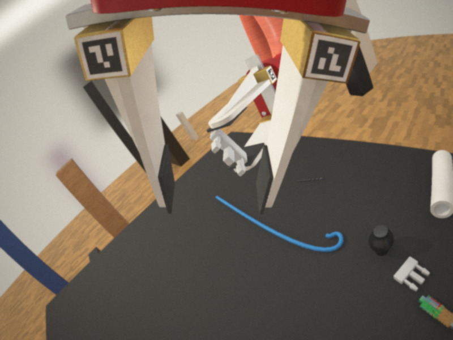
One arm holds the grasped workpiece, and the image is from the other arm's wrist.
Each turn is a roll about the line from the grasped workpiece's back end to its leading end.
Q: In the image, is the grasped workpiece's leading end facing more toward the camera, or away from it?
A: Toward
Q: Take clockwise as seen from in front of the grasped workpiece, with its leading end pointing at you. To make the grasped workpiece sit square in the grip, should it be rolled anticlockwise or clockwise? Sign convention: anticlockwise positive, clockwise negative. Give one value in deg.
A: -18
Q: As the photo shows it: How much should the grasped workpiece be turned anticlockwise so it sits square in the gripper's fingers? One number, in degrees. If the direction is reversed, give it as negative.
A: -18
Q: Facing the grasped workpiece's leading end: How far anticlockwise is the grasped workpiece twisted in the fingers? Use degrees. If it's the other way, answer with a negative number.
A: 18
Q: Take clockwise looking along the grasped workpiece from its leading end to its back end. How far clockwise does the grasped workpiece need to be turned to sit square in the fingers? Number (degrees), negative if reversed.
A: 18
